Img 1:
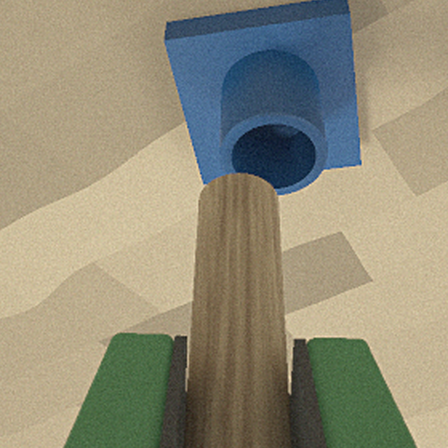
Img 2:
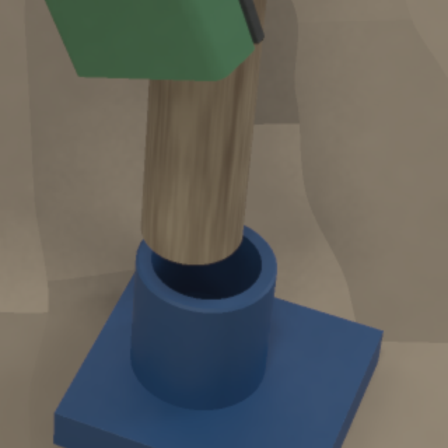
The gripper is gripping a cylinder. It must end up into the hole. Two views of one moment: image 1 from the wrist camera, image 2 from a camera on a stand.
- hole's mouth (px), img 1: [273, 157]
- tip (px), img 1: [238, 203]
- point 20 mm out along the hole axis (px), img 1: [277, 235]
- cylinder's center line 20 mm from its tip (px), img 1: [238, 292]
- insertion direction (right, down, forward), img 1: [0.00, -0.68, 0.74]
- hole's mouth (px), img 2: [206, 260]
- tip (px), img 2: [191, 229]
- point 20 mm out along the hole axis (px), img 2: [215, 158]
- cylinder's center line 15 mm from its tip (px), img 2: [198, 149]
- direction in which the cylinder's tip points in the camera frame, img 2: [0.07, 0.76, 0.64]
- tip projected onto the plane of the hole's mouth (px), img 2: [186, 288]
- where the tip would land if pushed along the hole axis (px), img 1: [238, 159]
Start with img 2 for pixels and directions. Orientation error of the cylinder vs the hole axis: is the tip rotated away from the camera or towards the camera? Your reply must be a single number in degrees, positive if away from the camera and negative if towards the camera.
0
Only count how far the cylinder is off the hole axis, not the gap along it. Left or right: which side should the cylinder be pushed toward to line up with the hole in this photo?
right
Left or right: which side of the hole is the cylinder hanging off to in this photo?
left
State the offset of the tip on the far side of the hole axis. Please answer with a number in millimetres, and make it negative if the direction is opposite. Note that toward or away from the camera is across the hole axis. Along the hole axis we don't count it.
-6.0
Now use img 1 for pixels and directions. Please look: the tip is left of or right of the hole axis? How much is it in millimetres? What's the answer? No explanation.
6.5 mm left
